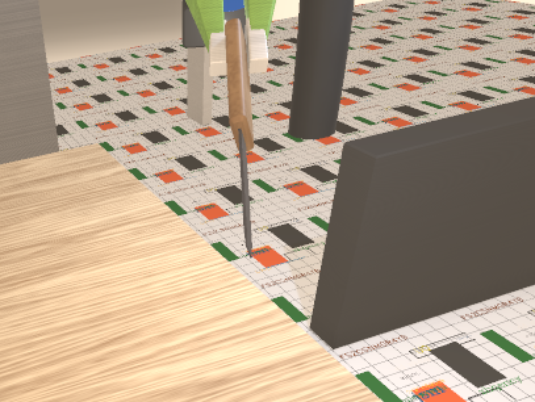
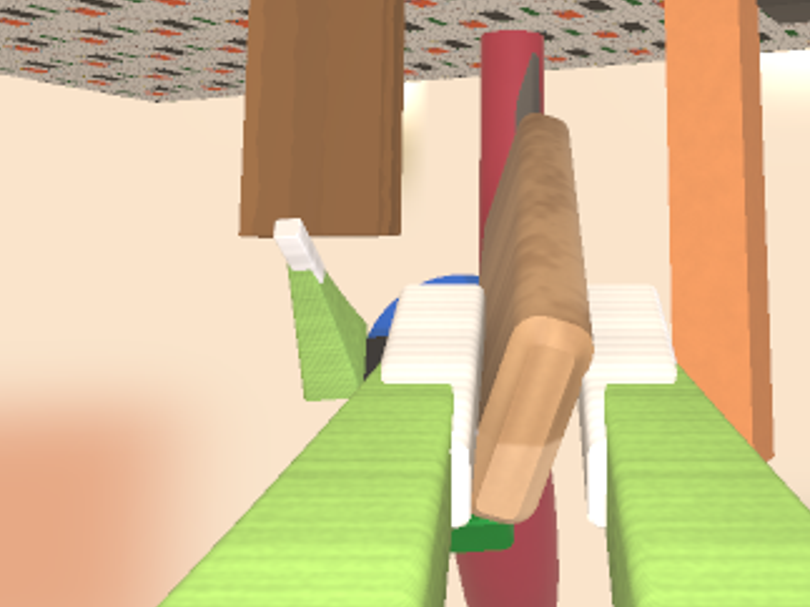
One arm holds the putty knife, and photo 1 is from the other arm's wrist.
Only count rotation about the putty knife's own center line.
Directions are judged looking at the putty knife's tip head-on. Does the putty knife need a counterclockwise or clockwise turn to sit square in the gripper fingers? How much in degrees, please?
18.0° clockwise
